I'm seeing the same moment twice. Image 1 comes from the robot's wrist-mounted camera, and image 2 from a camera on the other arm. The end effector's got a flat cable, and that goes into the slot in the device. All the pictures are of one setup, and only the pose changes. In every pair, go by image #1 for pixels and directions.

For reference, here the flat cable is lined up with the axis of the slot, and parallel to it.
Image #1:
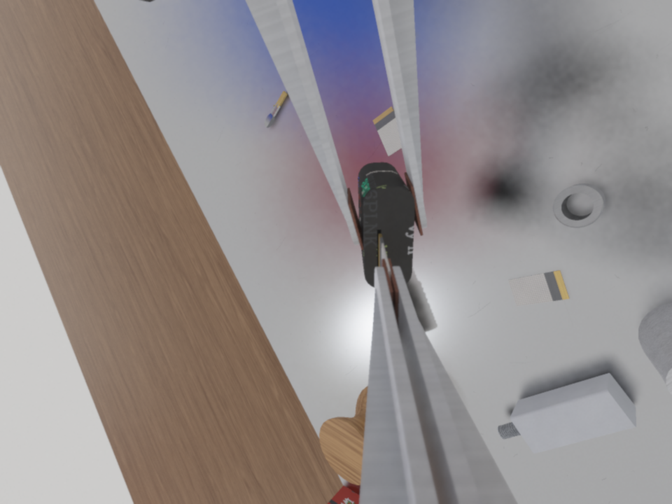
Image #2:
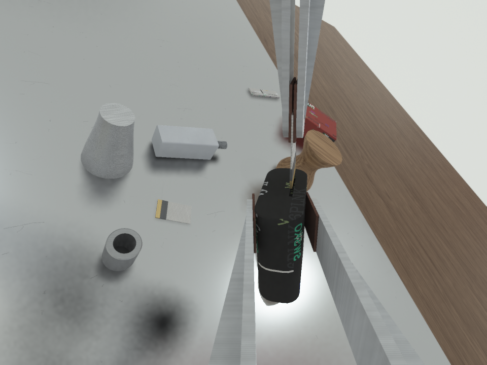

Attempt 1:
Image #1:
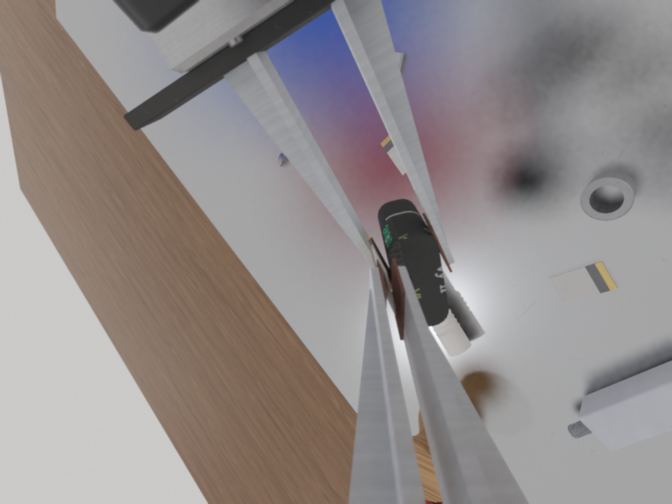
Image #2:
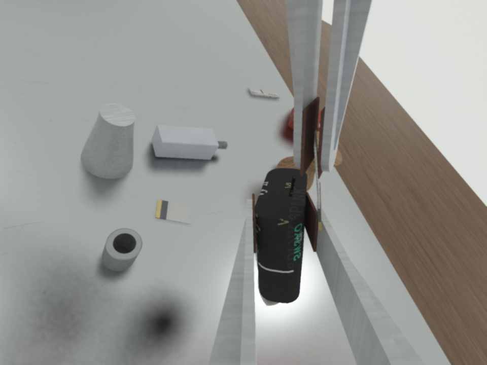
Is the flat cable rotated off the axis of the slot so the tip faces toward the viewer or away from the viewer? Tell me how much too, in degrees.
0 deg

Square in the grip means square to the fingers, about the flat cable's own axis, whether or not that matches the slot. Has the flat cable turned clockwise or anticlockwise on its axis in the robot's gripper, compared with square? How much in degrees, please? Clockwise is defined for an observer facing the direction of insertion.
Anticlockwise, 13 deg

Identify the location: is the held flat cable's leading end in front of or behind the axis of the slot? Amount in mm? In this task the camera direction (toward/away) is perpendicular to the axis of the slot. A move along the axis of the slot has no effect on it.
In front, 23.9 mm

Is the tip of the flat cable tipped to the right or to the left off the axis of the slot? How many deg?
Left, 7 deg
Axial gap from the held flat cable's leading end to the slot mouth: 0.2 mm

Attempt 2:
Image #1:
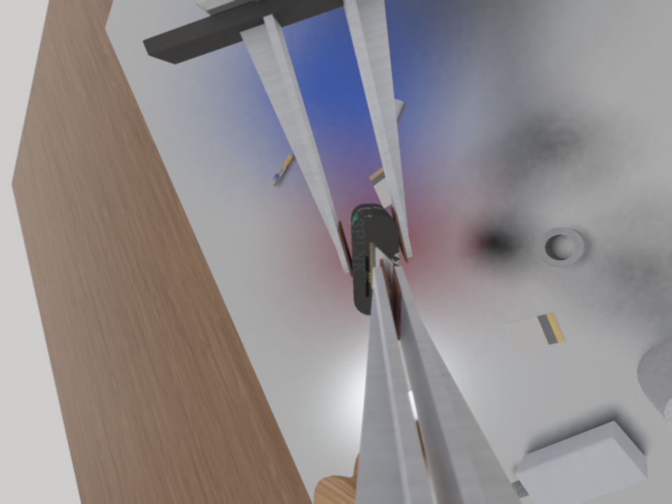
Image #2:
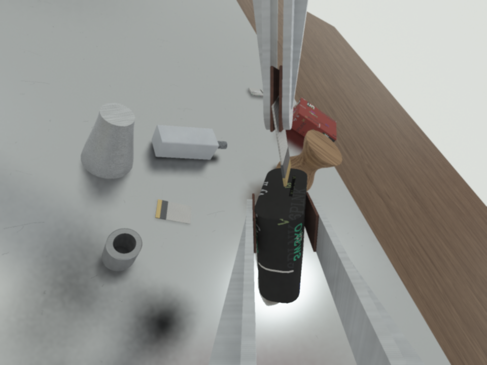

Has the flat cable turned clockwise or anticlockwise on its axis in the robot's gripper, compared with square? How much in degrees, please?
0 deg

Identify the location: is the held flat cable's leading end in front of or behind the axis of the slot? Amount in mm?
In front, 8.6 mm

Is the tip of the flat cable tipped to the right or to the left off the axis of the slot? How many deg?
Left, 8 deg
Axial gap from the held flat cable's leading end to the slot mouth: 10.2 mm

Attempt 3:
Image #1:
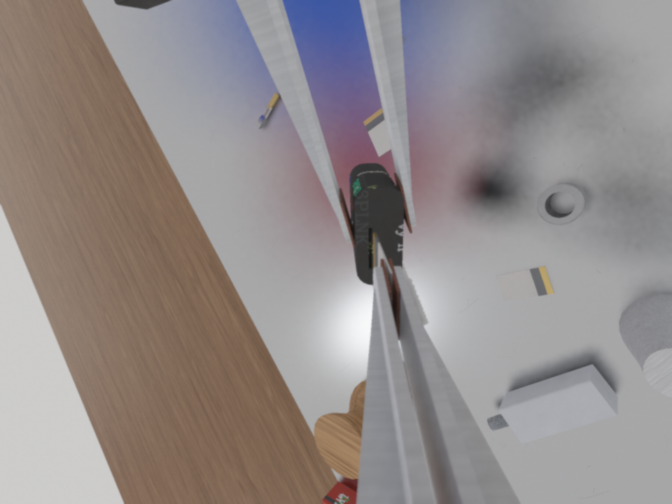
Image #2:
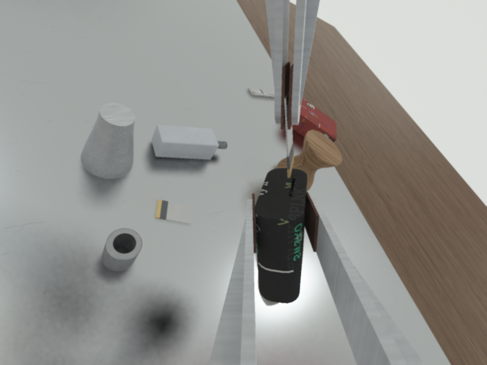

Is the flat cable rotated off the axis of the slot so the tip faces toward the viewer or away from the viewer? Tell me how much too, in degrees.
Toward, 3 deg

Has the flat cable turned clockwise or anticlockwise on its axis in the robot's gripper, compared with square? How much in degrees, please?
0 deg

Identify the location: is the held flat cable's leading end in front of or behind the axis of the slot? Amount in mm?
In front, 2.2 mm

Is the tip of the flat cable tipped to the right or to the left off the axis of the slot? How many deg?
Left, 3 deg
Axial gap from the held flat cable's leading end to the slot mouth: 10.5 mm

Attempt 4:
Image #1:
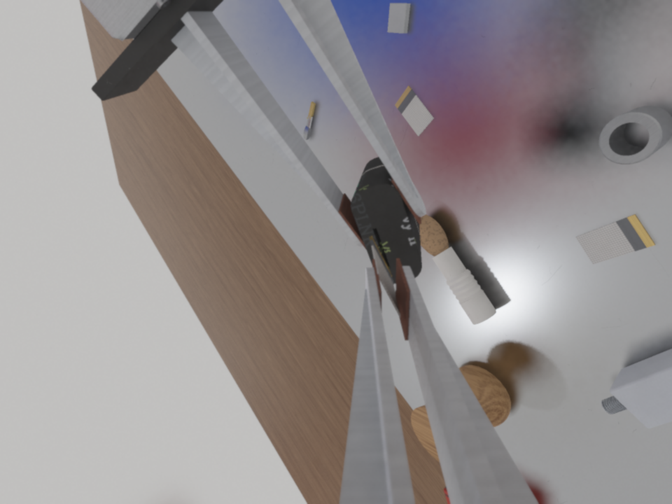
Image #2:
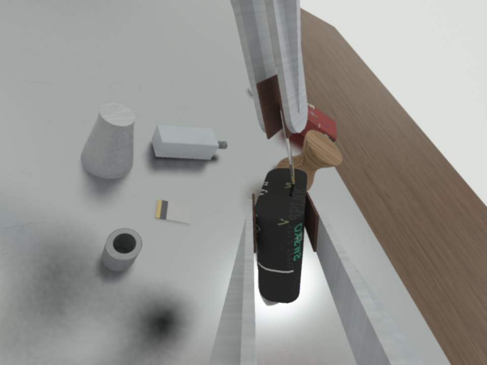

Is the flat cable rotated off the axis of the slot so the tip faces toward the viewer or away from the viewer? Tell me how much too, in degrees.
Away, 4 deg

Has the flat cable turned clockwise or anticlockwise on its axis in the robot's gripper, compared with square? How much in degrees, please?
Anticlockwise, 25 deg

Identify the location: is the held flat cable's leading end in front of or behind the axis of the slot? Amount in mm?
0.0 mm

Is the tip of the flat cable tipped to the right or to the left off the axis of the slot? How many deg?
Left, 9 deg
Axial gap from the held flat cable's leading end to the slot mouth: 6.3 mm
